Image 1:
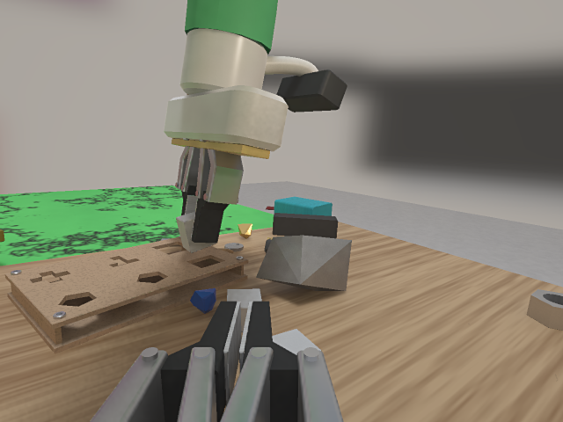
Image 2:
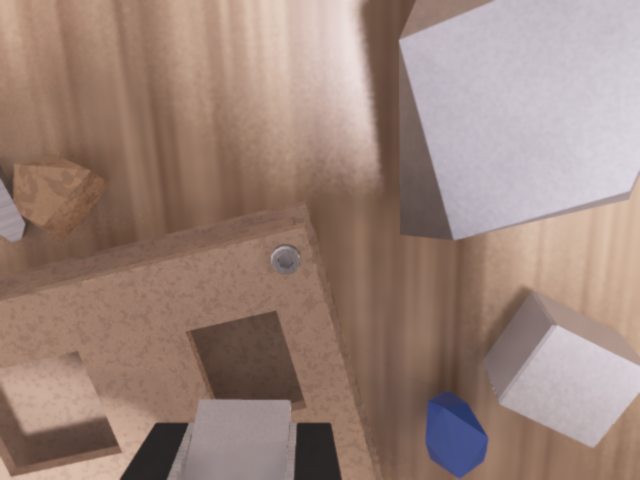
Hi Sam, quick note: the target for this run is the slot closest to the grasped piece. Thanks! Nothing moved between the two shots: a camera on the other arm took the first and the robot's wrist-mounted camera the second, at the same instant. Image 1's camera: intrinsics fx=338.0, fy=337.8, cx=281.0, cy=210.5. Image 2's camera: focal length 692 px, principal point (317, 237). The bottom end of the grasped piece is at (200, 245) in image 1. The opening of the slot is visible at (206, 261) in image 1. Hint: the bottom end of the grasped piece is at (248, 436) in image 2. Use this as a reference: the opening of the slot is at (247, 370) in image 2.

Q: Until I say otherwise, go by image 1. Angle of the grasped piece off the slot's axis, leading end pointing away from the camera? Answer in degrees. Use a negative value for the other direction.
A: 5
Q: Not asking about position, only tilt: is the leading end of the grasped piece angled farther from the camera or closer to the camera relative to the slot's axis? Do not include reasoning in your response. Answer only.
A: Farther
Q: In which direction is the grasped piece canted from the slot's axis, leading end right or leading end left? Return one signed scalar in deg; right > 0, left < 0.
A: 12
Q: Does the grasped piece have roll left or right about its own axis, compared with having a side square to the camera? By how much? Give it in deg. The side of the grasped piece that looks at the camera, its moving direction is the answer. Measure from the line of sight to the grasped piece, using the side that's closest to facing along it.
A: Right, 18°
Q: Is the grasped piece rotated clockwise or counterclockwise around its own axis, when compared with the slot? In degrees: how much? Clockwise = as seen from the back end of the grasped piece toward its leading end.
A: Clockwise, 15°
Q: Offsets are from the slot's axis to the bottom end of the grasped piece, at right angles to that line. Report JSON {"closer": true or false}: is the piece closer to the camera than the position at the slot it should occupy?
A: {"closer": true}
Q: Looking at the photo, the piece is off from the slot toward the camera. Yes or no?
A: Yes
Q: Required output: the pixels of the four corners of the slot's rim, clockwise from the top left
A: (186, 261), (210, 254), (225, 260), (201, 268)
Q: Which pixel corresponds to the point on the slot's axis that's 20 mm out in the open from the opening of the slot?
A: (206, 238)
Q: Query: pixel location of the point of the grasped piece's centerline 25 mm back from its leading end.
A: (193, 218)
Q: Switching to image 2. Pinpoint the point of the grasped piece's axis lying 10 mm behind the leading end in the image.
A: (243, 477)
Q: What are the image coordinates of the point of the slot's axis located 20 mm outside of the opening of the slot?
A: (237, 425)
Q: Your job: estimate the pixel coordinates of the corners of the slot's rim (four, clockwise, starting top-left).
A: (185, 331), (276, 310), (307, 407), (220, 426)
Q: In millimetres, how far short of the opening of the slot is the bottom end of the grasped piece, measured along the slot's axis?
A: 15.1 mm
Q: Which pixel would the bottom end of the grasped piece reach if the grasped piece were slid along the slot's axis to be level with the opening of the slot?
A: (255, 394)
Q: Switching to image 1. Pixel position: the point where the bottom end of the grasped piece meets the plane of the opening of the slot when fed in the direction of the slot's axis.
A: (200, 262)
